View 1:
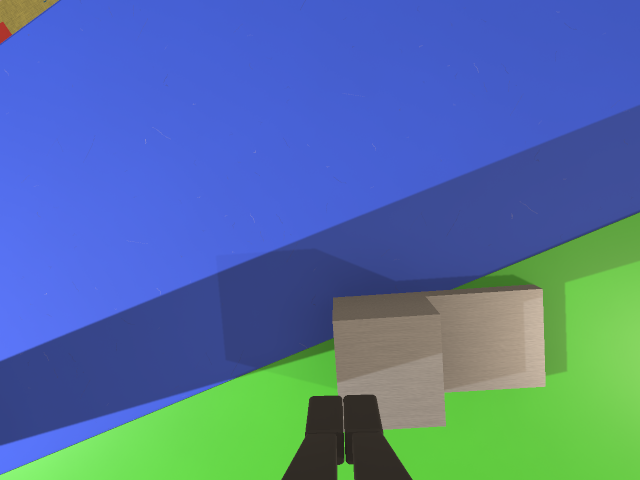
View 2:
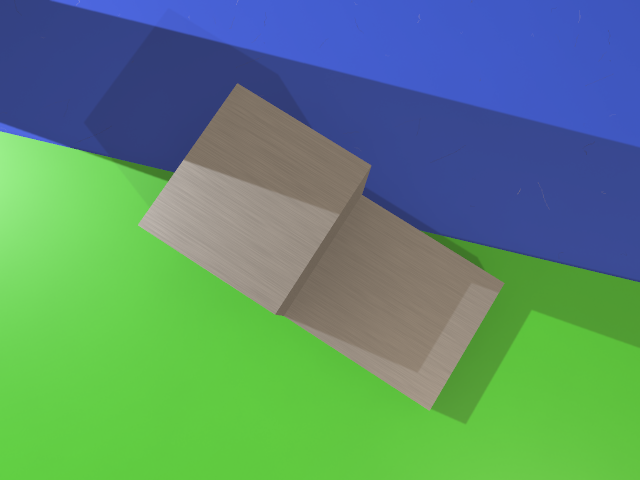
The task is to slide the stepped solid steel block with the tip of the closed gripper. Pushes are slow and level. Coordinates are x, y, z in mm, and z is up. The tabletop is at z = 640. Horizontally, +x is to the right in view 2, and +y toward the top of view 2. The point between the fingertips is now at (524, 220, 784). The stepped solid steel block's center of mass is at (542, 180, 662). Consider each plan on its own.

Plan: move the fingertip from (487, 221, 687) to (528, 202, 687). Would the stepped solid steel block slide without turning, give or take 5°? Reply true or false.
false

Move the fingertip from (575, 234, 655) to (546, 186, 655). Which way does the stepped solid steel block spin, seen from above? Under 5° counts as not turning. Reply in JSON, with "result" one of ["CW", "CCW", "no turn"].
{"result": "no turn"}

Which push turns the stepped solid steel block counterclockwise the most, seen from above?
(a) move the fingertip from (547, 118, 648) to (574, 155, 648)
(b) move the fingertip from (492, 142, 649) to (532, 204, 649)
(a)

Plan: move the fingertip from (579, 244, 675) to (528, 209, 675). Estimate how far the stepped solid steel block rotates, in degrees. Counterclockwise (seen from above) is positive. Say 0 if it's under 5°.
14

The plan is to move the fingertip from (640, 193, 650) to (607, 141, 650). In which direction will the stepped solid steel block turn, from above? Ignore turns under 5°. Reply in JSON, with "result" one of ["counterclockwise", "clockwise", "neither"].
{"result": "clockwise"}

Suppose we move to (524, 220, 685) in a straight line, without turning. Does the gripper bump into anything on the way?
Yes
